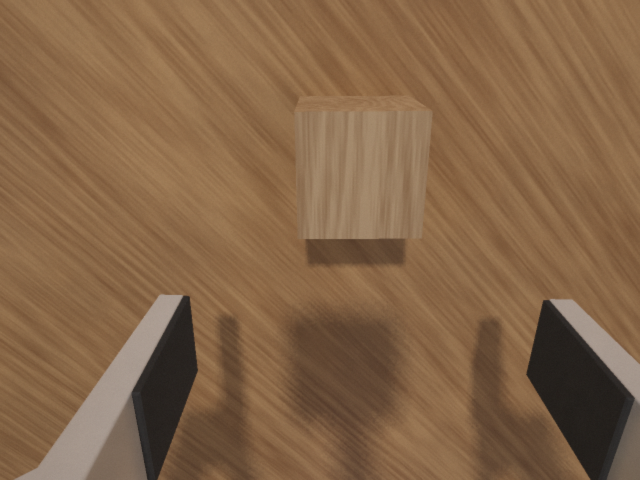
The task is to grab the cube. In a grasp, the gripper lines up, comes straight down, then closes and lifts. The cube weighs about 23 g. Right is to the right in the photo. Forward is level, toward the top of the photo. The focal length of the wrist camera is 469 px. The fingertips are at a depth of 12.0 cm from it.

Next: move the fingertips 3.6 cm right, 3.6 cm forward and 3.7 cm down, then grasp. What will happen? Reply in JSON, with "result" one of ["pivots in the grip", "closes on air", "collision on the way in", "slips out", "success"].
{"result": "collision on the way in"}

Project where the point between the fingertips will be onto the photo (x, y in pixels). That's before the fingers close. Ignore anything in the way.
(478, 162)

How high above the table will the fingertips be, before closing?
1.3 cm
